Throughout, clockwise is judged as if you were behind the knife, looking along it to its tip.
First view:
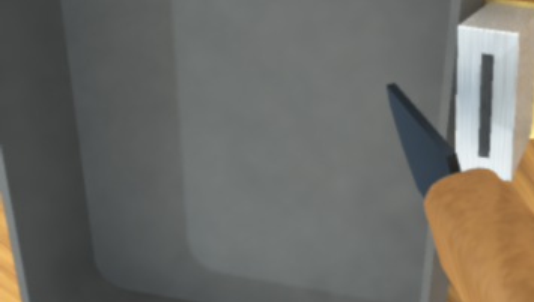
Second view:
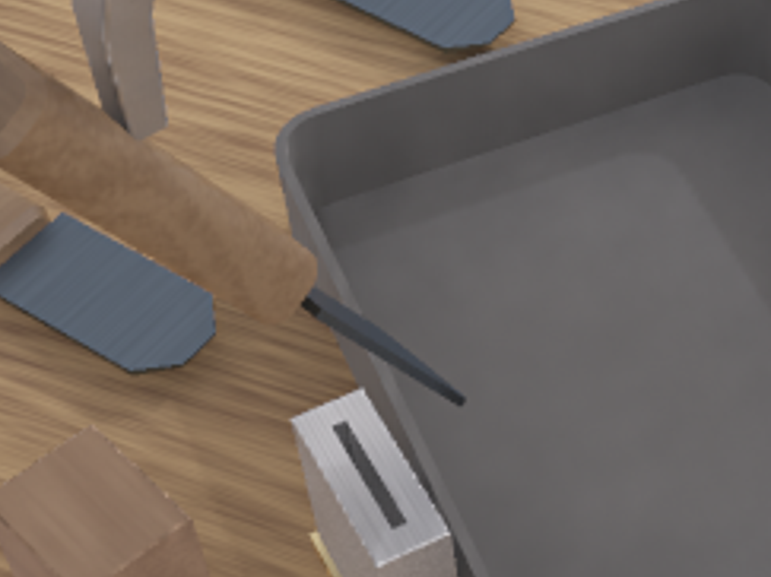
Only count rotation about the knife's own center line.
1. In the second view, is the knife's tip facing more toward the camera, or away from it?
away
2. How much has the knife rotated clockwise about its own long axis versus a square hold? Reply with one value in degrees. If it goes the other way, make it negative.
-6
